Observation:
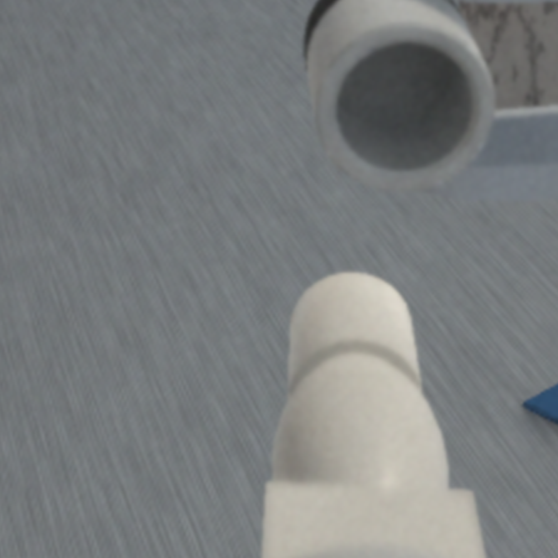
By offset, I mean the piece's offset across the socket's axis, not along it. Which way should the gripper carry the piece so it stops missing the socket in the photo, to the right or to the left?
It should carry it to the right.
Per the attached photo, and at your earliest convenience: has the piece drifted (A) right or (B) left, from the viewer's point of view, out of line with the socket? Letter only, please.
B
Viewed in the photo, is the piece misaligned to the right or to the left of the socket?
Left
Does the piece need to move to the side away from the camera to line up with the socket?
No
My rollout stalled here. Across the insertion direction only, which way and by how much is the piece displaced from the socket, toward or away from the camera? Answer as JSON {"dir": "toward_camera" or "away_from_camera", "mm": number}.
{"dir": "away_from_camera", "mm": 16.8}
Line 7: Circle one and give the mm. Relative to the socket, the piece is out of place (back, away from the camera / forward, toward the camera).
Back, away from the camera, 16.8 mm
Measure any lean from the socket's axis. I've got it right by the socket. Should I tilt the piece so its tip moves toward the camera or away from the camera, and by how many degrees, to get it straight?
Tip toward the camera, 5°
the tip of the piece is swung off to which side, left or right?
right
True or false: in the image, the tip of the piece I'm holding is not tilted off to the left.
True
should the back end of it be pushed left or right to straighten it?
right
